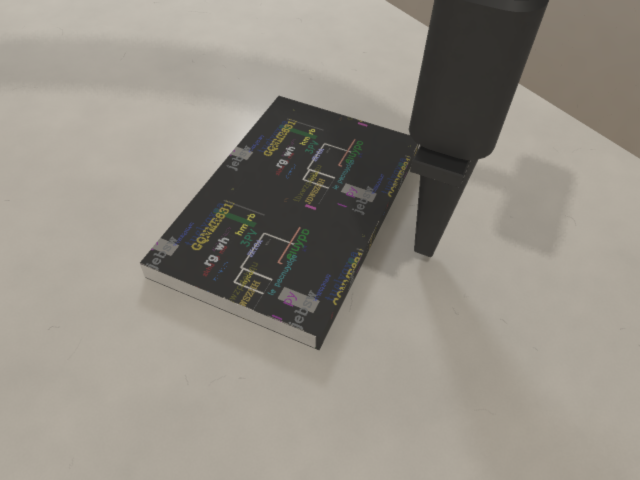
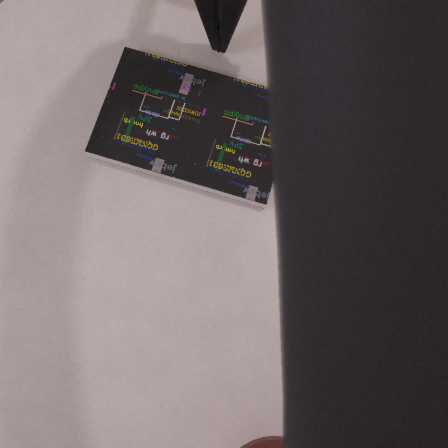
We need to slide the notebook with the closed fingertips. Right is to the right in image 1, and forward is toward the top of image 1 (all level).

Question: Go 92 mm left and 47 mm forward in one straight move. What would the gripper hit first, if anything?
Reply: The notebook
